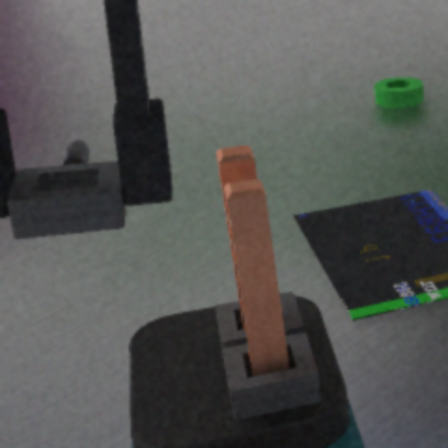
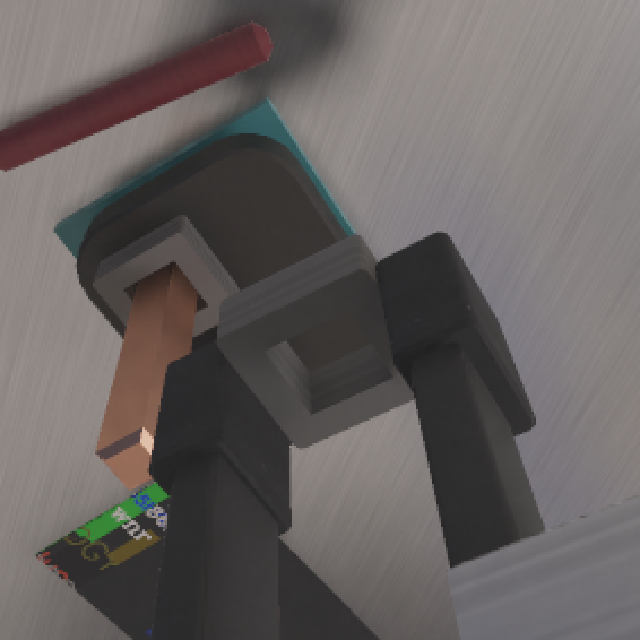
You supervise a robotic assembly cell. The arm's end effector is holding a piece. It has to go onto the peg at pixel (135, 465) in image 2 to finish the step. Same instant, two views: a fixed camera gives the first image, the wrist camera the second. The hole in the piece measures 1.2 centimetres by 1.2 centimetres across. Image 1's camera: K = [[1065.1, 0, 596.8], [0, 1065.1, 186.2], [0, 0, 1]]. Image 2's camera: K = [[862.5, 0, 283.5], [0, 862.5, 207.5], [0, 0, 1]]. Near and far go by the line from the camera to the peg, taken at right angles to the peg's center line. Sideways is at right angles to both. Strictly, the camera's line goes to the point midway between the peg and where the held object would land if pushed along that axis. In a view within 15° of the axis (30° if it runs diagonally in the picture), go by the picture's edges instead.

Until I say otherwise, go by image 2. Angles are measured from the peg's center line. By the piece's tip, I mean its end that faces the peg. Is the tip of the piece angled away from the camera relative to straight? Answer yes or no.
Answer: no
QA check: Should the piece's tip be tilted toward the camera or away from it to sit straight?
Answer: The tip should be tilted 3.7° away from the camera.
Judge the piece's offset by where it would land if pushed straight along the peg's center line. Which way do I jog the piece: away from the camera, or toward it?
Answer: away
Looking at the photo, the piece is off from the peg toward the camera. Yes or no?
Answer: Yes
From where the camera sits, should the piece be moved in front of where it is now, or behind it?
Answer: behind
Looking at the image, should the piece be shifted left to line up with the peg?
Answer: Yes
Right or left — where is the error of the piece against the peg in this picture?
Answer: Right
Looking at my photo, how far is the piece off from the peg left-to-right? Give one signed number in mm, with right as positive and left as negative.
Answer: +25.6 mm
